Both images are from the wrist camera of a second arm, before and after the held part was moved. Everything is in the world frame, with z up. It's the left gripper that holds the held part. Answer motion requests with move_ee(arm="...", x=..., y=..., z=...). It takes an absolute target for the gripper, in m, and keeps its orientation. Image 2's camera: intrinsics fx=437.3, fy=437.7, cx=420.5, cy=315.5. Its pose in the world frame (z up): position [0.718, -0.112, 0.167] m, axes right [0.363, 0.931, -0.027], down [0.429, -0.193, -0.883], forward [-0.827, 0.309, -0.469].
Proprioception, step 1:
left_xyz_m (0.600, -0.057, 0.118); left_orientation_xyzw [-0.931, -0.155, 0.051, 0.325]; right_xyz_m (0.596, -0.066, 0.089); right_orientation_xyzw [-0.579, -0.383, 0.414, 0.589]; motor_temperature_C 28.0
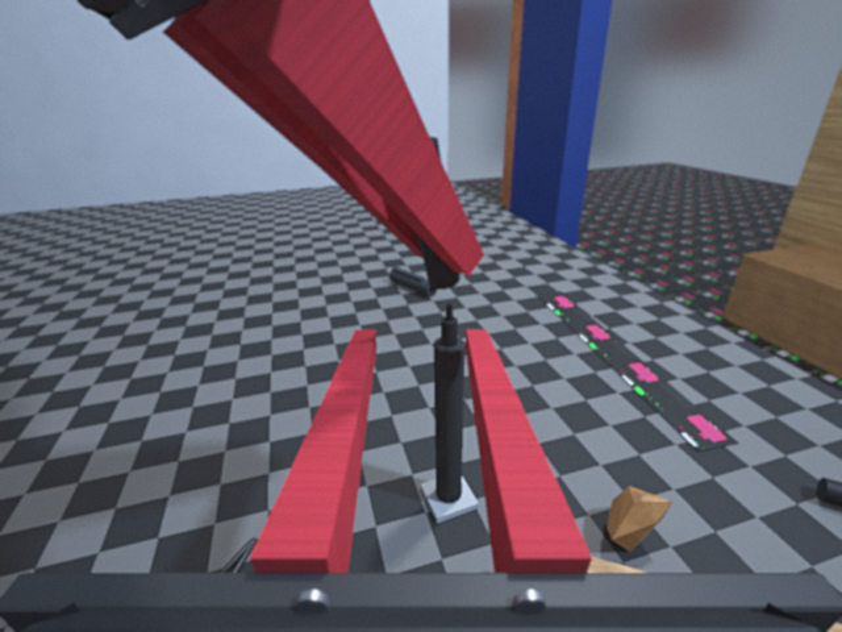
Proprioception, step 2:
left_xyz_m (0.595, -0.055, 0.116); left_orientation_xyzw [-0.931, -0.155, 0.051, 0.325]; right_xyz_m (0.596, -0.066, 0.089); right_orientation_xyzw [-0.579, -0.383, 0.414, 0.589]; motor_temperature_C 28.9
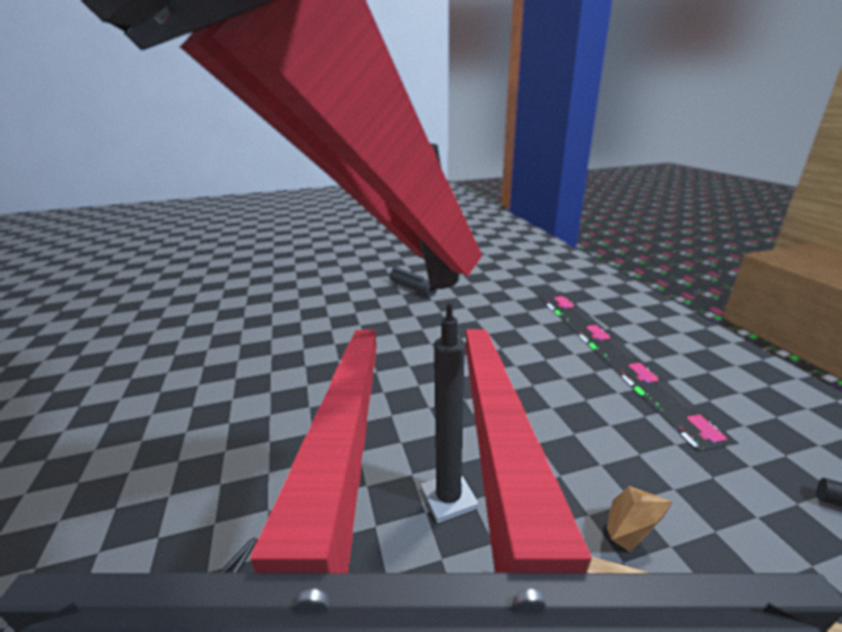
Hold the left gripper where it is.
move_ee(arm="left", x=0.595, y=-0.055, z=0.116)
